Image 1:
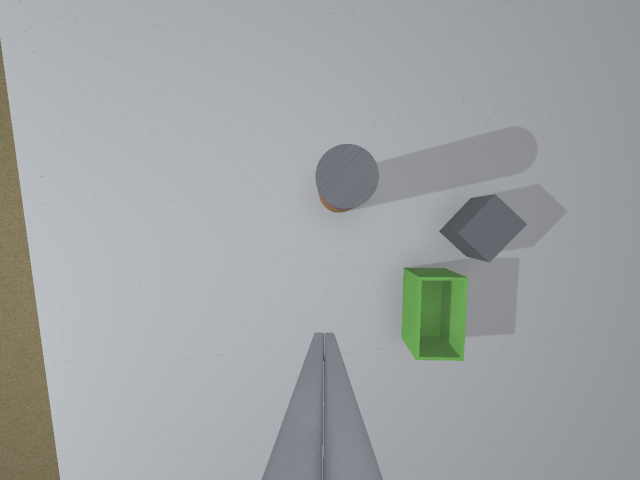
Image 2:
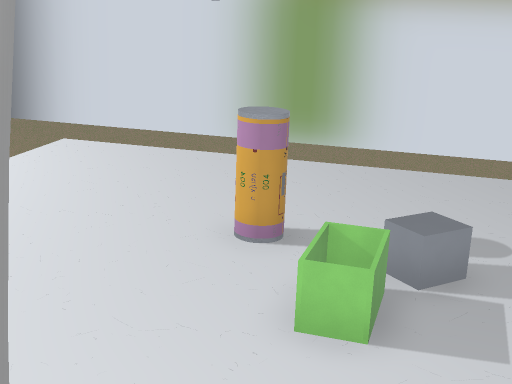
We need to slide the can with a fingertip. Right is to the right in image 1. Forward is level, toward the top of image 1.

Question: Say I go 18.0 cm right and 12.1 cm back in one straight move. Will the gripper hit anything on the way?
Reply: No
